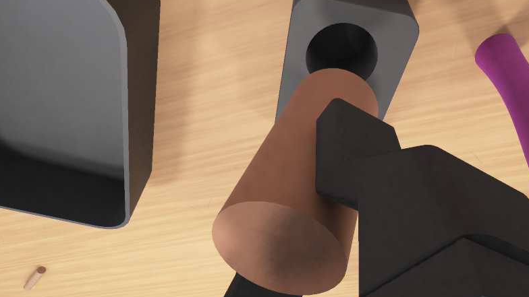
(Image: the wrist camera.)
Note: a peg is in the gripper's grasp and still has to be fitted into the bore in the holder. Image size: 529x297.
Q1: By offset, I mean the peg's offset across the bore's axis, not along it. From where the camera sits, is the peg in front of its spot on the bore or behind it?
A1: in front
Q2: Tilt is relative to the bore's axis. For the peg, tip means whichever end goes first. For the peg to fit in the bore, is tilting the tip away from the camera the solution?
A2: No
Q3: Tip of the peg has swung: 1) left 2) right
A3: 2
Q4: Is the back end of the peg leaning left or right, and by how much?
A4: Left, 12°
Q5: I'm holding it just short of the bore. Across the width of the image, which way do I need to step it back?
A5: To the right.
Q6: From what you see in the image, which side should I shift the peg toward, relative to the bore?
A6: The right
